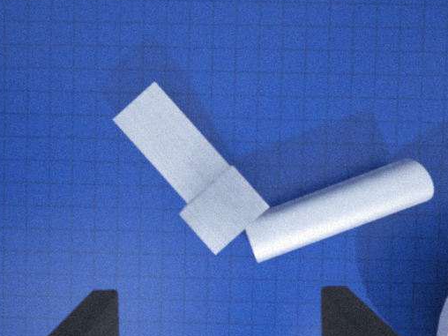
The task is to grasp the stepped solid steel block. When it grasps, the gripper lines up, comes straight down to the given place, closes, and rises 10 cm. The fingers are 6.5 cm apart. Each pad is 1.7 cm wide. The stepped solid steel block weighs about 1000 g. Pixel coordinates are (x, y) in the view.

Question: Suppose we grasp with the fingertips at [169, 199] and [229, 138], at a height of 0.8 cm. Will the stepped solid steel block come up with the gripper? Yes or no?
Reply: Yes
